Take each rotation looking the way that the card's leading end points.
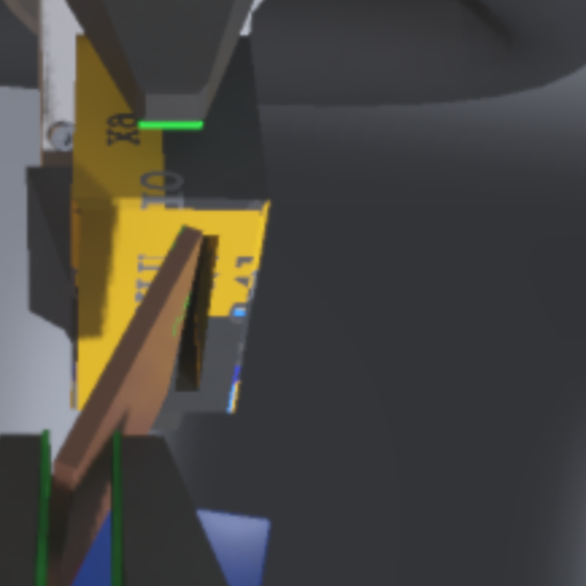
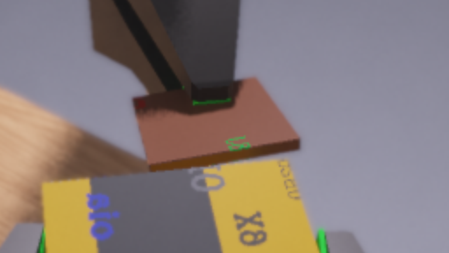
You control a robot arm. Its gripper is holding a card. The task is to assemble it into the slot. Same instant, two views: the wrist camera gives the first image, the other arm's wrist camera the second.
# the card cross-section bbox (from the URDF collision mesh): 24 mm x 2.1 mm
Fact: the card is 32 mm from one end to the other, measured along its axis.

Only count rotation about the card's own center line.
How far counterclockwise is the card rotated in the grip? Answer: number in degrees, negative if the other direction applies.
-5
